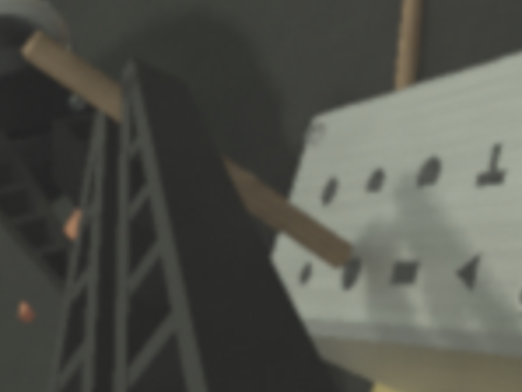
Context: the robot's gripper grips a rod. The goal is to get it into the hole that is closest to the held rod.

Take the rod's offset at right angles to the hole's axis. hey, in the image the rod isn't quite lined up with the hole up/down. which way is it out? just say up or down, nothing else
up
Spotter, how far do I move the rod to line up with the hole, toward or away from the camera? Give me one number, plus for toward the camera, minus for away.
+2.6 mm
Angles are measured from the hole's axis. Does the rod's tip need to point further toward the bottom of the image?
No
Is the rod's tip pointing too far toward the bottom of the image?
Yes
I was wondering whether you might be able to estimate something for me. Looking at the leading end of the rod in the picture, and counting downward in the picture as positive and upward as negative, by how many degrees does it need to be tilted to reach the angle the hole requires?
-9°
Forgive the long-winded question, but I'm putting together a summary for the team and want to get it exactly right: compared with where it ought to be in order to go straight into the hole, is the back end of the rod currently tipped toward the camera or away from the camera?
Away
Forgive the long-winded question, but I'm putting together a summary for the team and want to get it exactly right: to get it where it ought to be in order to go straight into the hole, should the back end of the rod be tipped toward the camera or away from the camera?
Toward
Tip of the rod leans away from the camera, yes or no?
No
